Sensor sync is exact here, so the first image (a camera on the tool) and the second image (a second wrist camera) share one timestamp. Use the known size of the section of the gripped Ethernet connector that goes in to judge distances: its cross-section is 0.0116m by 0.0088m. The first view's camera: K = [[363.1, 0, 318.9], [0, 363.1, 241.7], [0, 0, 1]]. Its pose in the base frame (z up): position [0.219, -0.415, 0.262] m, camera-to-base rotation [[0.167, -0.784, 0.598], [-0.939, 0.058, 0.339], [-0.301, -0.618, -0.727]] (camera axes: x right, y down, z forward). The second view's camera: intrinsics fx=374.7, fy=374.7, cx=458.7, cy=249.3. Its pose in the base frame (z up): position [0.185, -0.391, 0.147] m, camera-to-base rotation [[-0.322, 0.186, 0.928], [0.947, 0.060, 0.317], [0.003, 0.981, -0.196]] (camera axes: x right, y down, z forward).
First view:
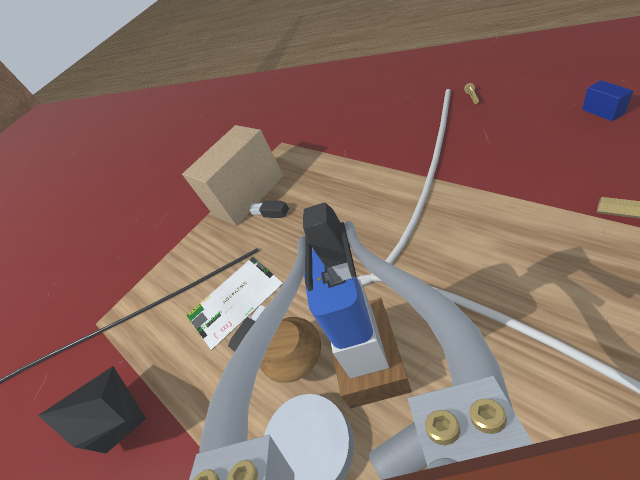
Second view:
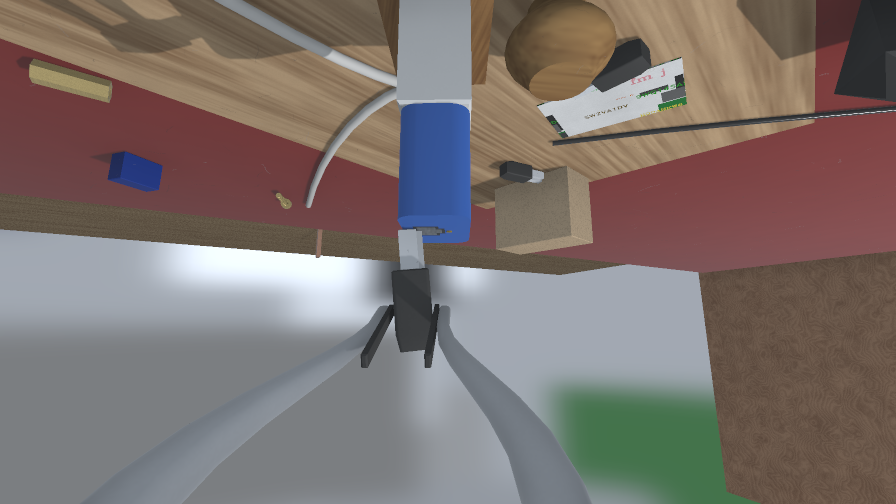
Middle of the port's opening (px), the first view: (334, 274)
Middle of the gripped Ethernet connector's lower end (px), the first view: (348, 270)
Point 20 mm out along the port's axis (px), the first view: (323, 251)
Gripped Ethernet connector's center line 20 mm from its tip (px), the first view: (334, 247)
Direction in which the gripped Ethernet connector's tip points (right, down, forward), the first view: [0.39, 0.60, 0.70]
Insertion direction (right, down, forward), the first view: [0.30, 0.62, 0.73]
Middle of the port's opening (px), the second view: (427, 231)
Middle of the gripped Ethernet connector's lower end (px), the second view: (406, 232)
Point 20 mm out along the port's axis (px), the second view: (426, 283)
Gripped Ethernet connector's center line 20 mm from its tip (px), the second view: (411, 285)
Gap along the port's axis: 0.7 mm
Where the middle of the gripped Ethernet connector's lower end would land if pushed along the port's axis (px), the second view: (407, 230)
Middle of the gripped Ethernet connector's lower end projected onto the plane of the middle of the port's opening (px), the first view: (348, 270)
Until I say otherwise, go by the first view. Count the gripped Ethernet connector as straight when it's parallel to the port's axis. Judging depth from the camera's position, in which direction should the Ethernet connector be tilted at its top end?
Toward the camera's position
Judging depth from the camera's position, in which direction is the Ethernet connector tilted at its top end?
Away from the camera's position
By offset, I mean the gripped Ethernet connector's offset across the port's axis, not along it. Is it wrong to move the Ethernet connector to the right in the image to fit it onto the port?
Yes
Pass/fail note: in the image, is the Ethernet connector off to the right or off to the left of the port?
Off to the right
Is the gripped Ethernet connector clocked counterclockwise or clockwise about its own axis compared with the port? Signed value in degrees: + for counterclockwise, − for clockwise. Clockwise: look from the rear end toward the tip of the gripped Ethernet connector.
-8
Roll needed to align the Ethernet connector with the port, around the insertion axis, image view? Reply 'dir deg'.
ccw 8
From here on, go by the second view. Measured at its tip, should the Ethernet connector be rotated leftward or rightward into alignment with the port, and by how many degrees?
Rightward, 6°
